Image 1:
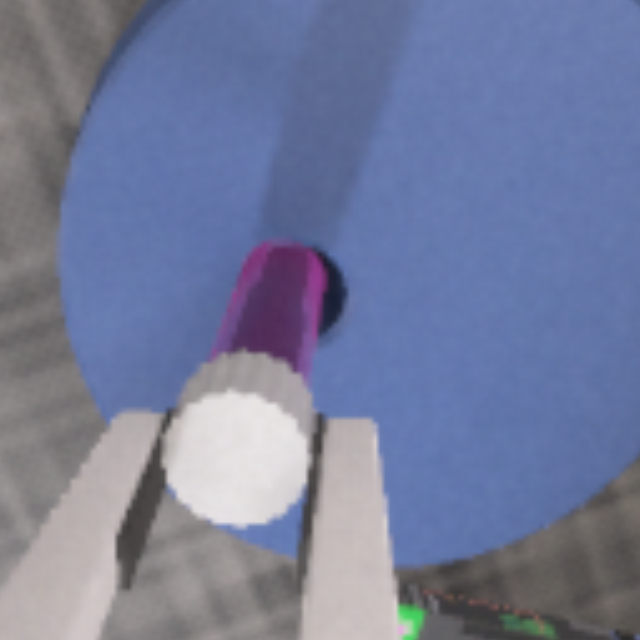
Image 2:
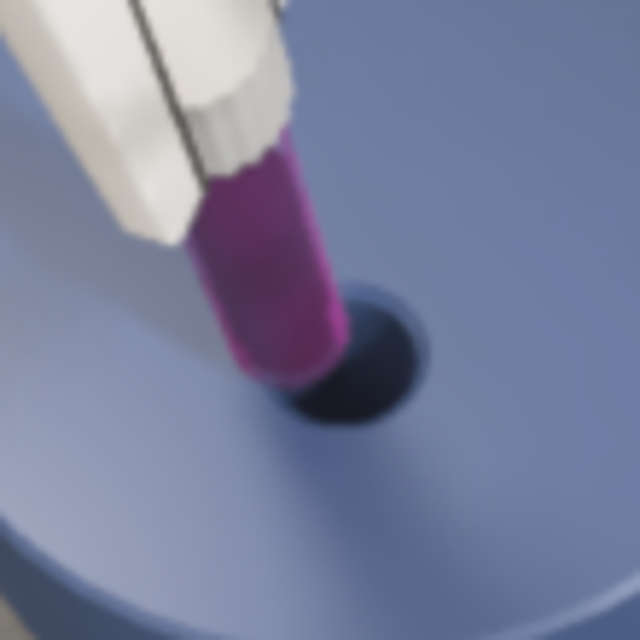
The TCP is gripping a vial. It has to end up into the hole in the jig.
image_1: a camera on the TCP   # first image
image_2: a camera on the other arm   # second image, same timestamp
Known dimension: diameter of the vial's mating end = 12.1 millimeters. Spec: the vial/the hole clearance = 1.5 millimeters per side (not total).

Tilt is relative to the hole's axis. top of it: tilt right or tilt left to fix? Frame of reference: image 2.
right
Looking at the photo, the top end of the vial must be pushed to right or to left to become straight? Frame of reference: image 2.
right
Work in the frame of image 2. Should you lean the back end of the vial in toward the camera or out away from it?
away
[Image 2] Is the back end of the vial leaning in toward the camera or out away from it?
toward
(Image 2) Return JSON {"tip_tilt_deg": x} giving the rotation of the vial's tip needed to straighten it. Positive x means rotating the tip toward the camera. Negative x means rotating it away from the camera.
{"tip_tilt_deg": 7.9}
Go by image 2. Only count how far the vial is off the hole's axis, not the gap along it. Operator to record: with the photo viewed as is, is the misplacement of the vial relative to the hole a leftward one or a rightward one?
Leftward
